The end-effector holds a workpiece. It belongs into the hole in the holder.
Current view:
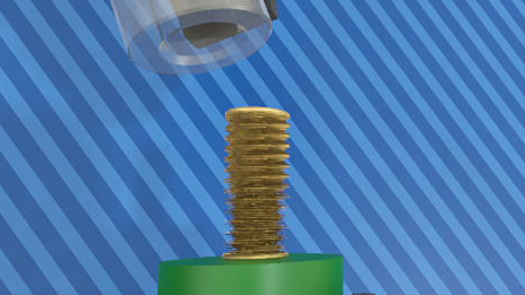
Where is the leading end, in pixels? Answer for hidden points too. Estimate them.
(258, 112)

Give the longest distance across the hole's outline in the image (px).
77 px

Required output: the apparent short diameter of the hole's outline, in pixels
33 px

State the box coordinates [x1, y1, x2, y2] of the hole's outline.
[166, 25, 241, 61]

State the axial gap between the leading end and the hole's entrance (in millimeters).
13 mm

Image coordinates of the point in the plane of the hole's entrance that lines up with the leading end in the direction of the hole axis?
(232, 40)

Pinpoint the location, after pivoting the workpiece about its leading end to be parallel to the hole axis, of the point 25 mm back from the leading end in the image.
(312, 262)

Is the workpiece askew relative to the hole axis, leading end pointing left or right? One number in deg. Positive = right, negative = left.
+19

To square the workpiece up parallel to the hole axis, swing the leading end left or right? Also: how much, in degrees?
left, 19°

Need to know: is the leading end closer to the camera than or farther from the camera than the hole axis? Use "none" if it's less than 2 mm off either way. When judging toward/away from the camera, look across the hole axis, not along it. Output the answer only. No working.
none

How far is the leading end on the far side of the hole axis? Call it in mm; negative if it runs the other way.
+1

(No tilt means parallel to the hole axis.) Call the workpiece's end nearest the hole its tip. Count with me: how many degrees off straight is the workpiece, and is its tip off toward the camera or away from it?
7 degrees, toward the camera.

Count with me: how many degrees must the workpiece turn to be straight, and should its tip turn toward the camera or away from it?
7 degrees, away from the camera.

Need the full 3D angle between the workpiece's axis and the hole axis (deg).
21°
